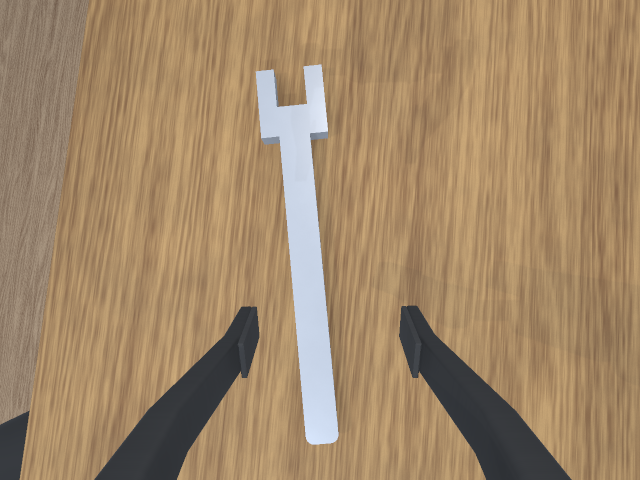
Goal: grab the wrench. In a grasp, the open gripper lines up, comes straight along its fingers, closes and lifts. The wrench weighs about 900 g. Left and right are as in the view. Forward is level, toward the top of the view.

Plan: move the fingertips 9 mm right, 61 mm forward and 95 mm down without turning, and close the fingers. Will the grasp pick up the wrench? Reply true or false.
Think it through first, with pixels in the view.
Open fingertips: [295, 225] and [385, 224]
Their height above the table: 7 mm
Way in: a finger hits the wrench at [288, 240].
Answer: false

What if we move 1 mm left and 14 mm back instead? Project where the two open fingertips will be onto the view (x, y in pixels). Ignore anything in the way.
[256, 349] and [398, 349]

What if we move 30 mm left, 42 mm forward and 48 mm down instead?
[228, 245] and [336, 244]

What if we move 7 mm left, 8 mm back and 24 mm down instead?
[255, 328] and [379, 327]

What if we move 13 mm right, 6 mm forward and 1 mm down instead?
[284, 309] and [425, 308]

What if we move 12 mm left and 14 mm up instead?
[225, 326] and [379, 325]

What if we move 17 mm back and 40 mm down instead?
[271, 338] and [386, 338]

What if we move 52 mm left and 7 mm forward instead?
[158, 307] and [297, 306]

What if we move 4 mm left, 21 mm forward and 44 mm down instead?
[266, 277] and [378, 276]
